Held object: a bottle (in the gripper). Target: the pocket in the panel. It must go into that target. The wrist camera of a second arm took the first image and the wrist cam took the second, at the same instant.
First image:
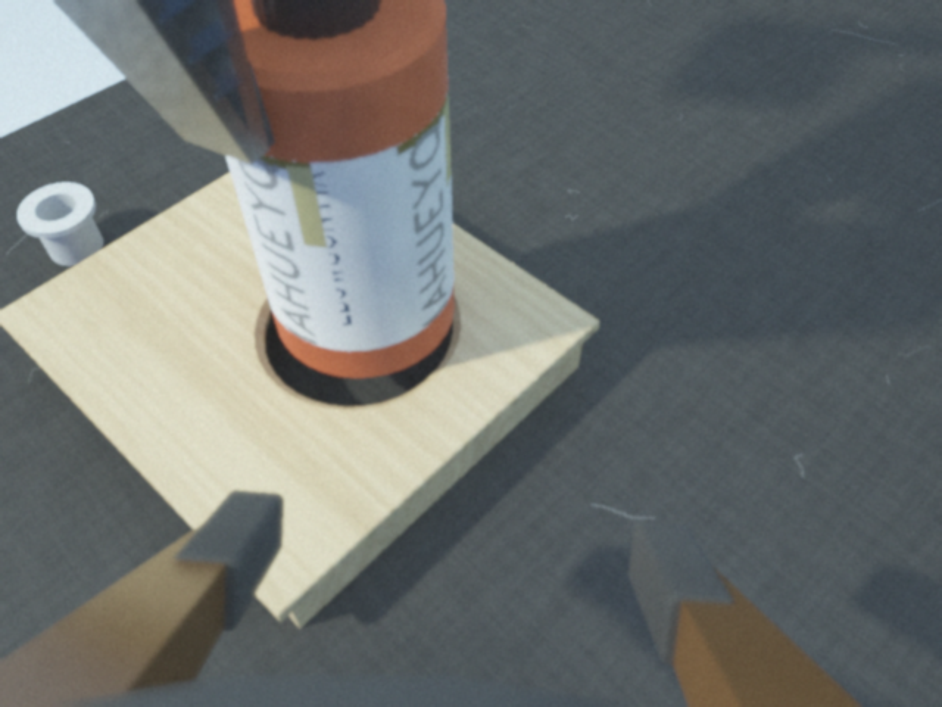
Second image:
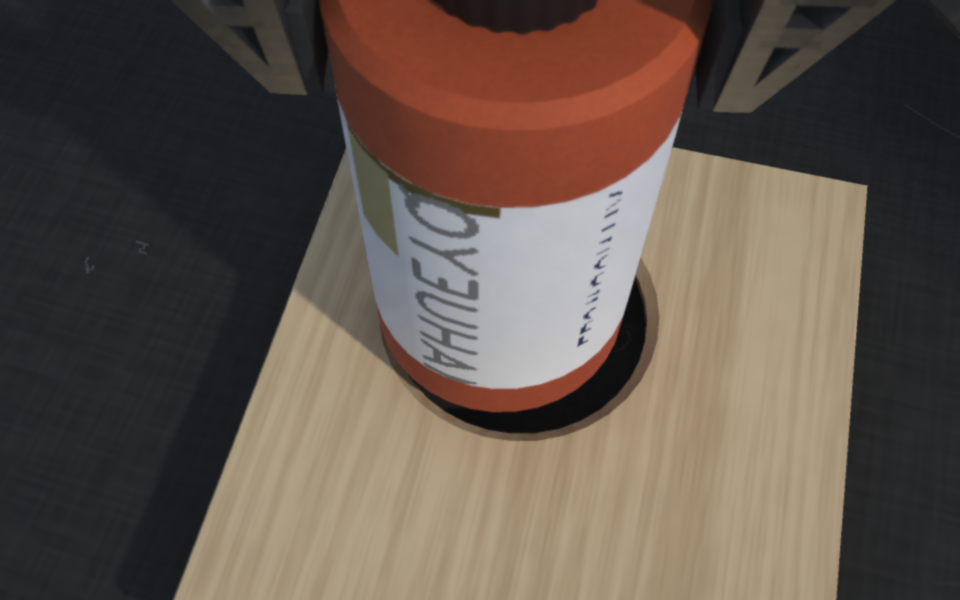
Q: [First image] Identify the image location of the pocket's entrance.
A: (358, 323)
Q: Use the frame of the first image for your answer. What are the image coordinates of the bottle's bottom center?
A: (366, 310)
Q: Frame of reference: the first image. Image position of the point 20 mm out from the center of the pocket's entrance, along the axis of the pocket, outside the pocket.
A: (348, 270)
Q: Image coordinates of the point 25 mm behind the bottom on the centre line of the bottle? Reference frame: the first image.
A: (355, 240)
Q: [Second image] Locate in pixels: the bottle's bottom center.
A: (499, 302)
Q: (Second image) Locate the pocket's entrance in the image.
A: (519, 308)
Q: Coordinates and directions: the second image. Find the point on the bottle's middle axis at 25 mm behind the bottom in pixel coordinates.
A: (503, 232)
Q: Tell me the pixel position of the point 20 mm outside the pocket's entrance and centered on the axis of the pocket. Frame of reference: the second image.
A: (523, 254)
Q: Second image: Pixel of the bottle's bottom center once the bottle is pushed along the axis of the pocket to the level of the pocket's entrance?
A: (499, 306)
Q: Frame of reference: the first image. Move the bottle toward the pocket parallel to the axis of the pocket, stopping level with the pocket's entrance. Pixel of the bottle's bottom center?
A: (367, 314)
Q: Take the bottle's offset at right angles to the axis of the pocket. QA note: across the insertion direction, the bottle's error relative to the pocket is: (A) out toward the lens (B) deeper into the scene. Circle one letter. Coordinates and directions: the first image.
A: B
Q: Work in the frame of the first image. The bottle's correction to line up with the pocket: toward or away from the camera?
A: Toward
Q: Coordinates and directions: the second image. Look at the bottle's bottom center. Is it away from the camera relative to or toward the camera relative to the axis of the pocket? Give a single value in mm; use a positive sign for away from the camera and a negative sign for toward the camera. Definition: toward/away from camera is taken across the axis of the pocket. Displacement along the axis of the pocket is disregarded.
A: 0.0
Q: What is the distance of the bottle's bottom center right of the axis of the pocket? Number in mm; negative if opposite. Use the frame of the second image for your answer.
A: -3.7
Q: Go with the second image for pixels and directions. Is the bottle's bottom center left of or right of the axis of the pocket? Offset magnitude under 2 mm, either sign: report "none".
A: left
